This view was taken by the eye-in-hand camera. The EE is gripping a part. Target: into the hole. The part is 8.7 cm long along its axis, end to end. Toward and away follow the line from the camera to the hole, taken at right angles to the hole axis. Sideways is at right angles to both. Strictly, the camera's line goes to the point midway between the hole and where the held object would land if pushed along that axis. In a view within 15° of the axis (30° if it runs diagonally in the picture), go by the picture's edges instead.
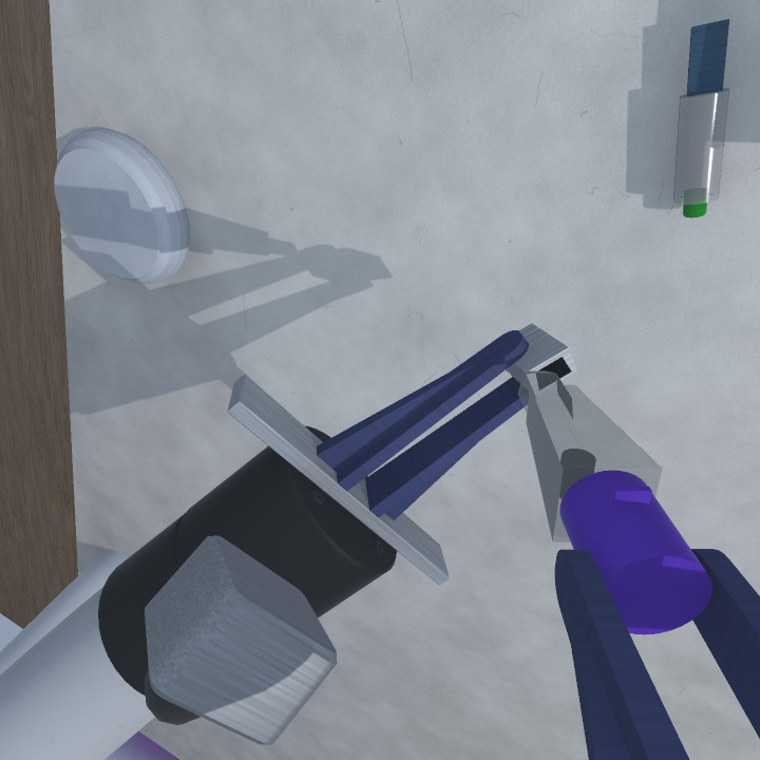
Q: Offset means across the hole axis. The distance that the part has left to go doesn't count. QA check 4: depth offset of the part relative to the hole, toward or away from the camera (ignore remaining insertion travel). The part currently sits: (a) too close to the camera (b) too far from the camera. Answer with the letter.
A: a
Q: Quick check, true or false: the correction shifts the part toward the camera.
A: False
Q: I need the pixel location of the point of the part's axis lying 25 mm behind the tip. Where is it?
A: (556, 415)
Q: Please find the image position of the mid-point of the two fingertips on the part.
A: (629, 561)
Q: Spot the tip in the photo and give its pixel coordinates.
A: (535, 376)
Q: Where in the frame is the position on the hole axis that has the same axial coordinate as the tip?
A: (562, 380)
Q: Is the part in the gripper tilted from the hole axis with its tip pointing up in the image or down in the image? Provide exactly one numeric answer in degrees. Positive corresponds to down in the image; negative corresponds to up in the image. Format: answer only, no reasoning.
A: -10
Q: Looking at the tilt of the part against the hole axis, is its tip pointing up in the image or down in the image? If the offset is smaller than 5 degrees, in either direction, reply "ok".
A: up
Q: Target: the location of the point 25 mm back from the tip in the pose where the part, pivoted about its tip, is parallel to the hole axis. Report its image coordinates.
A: (579, 413)
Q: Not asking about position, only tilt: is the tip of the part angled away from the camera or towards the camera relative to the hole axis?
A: away
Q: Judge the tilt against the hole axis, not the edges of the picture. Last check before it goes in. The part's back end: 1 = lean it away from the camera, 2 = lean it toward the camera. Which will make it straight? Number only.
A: 1
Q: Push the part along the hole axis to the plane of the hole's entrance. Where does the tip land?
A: (525, 368)
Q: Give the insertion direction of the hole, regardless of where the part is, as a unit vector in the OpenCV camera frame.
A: [-0.23, -0.41, 0.88]
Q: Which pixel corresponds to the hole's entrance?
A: (552, 372)
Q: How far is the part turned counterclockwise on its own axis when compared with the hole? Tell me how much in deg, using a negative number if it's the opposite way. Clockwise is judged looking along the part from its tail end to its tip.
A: -26
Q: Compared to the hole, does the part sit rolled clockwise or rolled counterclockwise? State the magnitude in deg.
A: 26 degrees clockwise
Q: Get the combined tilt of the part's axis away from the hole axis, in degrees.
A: 15
